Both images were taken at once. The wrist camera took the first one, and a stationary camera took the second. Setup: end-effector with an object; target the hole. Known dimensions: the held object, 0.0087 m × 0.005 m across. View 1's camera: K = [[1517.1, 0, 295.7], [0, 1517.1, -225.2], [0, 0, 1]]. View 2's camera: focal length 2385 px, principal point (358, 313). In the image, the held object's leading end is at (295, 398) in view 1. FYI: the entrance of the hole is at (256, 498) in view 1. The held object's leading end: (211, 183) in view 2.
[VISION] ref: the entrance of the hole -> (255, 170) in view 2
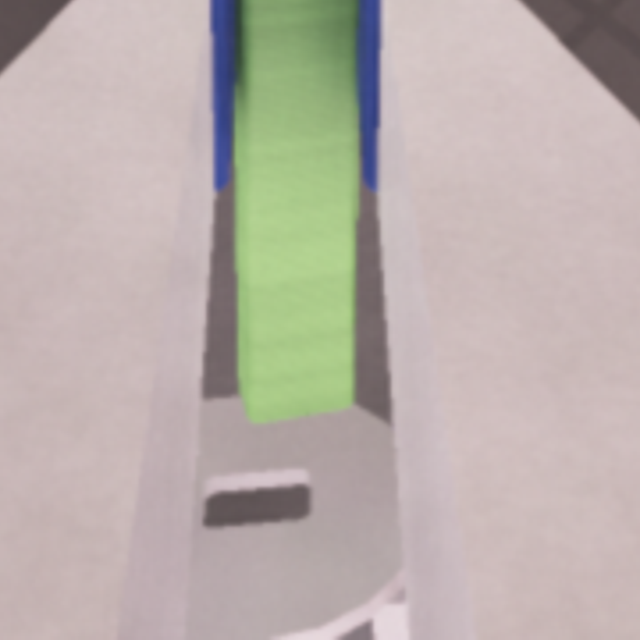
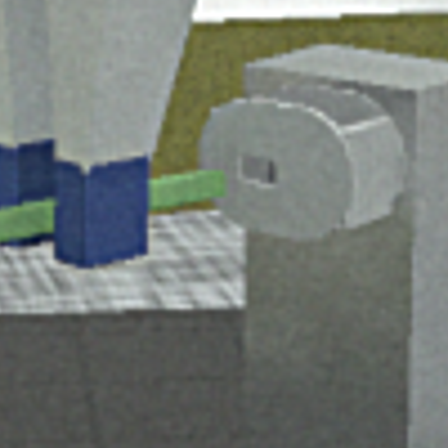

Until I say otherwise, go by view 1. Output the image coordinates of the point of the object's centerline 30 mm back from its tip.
(295, 76)
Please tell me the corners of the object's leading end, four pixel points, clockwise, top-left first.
(244, 388), (335, 372), (348, 408), (254, 424)
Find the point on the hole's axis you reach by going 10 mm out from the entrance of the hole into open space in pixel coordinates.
(241, 398)
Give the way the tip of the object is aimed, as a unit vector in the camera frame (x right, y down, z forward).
[0.00, 0.94, 0.35]
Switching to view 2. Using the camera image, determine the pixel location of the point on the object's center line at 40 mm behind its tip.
(52, 215)
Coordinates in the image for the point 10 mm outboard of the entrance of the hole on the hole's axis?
(223, 180)
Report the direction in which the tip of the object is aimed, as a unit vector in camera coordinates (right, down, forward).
[0.65, -0.18, 0.74]
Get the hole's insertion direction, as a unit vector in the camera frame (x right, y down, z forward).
[0.56, -0.24, 0.79]
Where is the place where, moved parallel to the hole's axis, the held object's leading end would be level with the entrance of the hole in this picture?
(237, 175)
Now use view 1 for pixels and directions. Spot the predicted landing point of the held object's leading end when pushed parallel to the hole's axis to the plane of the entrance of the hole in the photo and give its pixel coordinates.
(307, 478)
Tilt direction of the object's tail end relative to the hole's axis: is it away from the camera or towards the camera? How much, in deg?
Towards, 3°
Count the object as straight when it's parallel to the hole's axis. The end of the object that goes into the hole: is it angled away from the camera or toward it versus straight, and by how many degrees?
Away from the camera, 3°
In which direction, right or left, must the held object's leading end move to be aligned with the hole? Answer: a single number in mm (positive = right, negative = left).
-4.3
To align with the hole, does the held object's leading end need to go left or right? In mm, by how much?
Left, 4.3 mm
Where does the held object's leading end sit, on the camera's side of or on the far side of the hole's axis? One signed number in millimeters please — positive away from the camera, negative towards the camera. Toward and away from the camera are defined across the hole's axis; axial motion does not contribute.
1.1
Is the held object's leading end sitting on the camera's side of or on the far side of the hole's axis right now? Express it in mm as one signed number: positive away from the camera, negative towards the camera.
1.1
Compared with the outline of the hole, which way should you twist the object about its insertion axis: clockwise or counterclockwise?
Twist it clockwise.
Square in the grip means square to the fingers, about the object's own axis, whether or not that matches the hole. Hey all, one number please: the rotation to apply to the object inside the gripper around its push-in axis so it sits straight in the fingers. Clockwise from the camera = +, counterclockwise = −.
13°
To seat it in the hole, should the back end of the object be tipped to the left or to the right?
left
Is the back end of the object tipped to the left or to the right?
right
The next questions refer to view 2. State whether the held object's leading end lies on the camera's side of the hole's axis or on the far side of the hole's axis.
Far side
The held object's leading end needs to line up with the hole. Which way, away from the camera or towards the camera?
Towards
